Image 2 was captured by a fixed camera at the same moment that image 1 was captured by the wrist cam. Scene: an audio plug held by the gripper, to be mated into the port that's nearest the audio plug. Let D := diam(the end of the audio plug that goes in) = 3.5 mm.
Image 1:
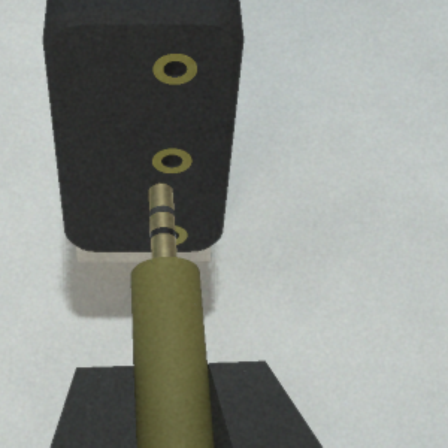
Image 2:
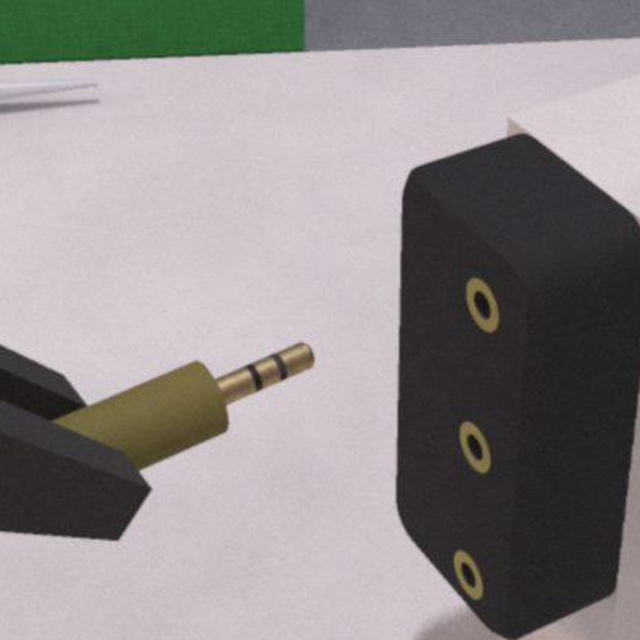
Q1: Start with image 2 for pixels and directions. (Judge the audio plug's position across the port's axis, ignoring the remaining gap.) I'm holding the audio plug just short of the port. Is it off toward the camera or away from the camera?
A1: It's off away from the camera.
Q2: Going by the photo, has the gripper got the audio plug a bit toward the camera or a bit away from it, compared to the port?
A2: A bit away from the camera, 2.1 mm.
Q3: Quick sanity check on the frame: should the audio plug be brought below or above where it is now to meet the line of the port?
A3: Below
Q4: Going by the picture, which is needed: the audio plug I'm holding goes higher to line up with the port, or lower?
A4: lower
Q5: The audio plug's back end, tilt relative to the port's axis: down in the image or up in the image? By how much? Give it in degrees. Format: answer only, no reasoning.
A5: 3 degrees down
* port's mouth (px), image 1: (175, 69)
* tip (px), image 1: (160, 187)
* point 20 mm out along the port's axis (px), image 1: (178, 166)
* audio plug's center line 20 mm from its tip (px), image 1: (167, 315)
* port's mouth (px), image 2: (482, 305)
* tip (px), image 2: (309, 353)
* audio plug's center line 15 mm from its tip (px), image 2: (202, 400)
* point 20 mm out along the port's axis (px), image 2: (347, 354)
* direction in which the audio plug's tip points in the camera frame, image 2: [0.85, -0.33, 0.41]
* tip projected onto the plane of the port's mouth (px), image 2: (470, 294)
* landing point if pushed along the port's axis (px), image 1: (158, 69)
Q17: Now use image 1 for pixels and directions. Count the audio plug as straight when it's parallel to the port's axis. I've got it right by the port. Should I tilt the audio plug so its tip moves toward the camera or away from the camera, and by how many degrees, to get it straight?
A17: Tip away from the camera, 3°
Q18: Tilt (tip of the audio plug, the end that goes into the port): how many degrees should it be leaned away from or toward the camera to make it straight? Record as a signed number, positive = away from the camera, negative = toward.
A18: 3°
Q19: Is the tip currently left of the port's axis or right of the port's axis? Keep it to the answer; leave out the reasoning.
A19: left
